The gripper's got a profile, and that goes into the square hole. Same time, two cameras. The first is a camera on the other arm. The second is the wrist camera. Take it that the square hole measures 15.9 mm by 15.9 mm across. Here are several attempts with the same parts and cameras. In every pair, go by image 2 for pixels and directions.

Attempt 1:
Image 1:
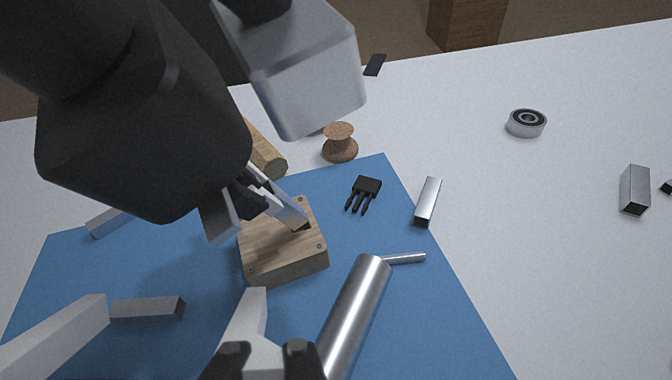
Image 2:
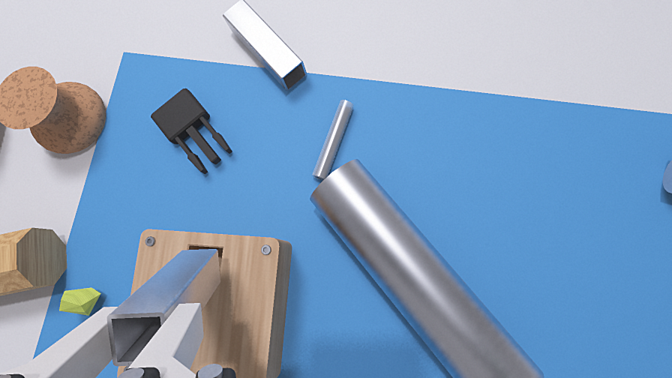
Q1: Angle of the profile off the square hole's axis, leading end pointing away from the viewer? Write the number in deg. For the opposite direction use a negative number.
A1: 7.2
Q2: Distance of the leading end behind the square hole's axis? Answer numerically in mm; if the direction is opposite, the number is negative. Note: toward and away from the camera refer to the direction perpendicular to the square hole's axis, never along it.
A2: -5.0
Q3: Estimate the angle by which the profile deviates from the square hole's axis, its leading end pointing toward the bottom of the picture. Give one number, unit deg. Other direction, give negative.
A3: -20.6
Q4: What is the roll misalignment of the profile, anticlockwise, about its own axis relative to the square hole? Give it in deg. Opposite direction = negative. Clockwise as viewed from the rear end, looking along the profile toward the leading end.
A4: 5.2
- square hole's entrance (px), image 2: (203, 264)
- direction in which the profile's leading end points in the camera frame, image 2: [-0.04, -0.16, 0.99]

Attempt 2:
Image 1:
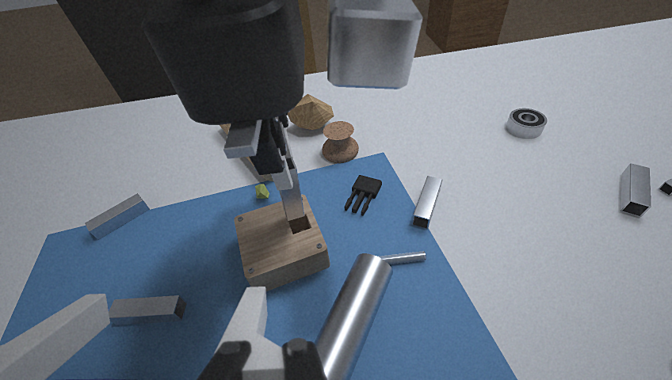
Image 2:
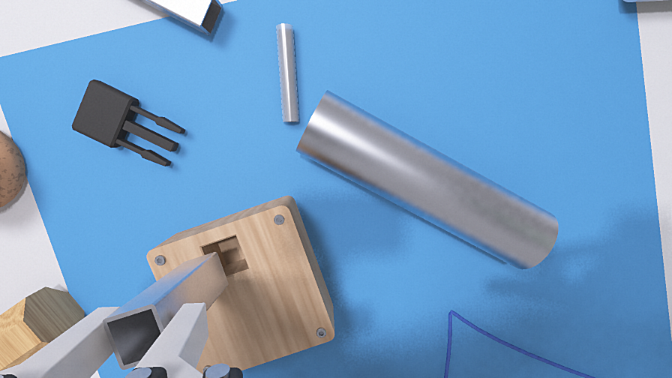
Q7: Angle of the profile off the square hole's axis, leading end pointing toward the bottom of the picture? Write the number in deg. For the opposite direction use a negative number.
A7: 2.7
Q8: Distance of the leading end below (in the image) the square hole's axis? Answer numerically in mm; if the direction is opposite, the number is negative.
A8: 3.4
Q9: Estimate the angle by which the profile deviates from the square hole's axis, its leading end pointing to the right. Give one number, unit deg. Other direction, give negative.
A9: 1.7
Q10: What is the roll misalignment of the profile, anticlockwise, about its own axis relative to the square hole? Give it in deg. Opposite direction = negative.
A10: -1.0
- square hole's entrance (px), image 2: (225, 258)
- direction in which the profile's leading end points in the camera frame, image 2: [0.00, -0.10, 1.00]

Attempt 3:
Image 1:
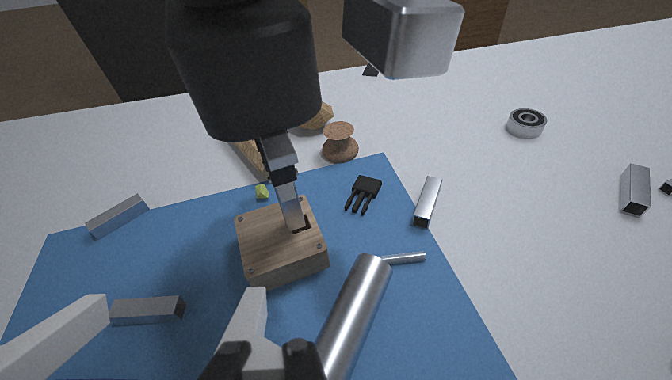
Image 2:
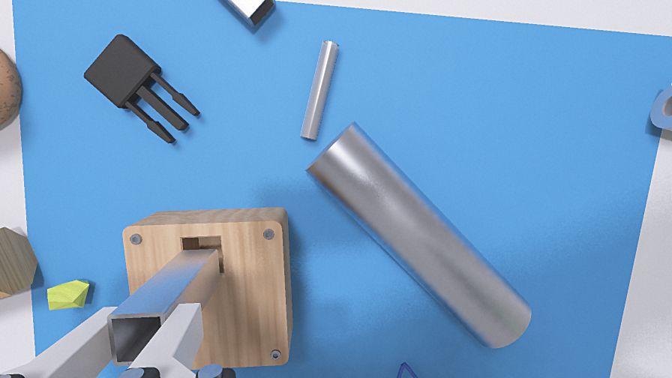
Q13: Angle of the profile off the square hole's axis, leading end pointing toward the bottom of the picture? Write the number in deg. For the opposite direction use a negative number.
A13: 0.0
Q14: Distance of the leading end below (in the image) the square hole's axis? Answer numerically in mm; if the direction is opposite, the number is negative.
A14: 3.2
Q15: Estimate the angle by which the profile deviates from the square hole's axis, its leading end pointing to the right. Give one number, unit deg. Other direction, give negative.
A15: 0.0
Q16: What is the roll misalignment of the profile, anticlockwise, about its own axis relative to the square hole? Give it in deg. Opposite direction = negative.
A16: 0.0
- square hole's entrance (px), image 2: (202, 256)
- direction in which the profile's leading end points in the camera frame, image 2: [-0.04, -0.16, 0.99]

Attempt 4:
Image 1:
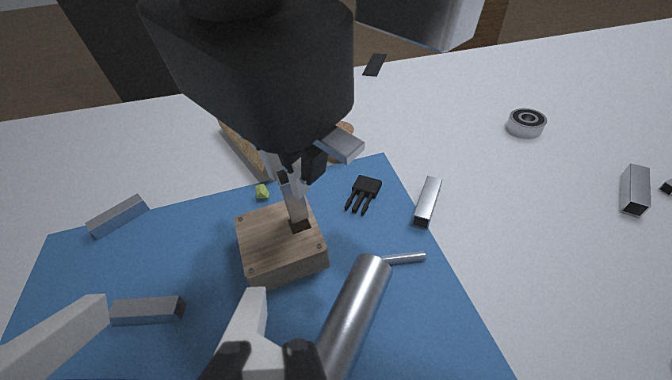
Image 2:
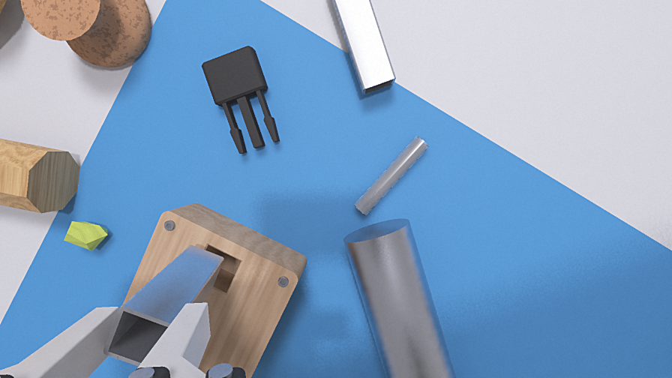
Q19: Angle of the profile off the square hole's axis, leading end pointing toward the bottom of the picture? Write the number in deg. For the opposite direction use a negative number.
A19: -4.0
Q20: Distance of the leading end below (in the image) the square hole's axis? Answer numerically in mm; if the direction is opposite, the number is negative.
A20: -3.3
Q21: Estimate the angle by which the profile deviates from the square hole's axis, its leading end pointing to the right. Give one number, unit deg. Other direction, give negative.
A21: -6.5
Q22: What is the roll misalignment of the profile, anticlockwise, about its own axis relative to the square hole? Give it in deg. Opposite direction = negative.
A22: 1.8
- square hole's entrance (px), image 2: (216, 269)
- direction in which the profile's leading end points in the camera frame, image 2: [-0.04, -0.16, 0.99]
